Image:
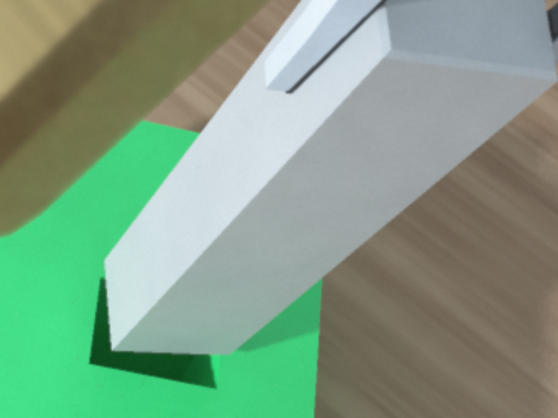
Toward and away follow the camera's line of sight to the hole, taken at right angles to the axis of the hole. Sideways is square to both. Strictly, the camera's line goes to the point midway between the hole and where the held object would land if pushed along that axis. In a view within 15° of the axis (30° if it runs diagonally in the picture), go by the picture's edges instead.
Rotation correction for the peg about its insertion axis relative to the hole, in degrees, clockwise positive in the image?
+13
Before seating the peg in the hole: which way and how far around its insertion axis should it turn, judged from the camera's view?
clockwise 13°
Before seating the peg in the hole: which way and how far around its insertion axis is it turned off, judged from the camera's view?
counterclockwise 13°
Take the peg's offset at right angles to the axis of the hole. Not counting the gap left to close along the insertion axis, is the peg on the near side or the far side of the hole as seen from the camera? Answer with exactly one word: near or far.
far
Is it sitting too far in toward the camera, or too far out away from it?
Too far out away from it
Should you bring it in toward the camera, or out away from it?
In toward the camera
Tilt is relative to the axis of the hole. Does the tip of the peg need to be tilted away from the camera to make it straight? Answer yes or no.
no
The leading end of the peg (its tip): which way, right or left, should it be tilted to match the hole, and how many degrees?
Right, 9°
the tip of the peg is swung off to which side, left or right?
left
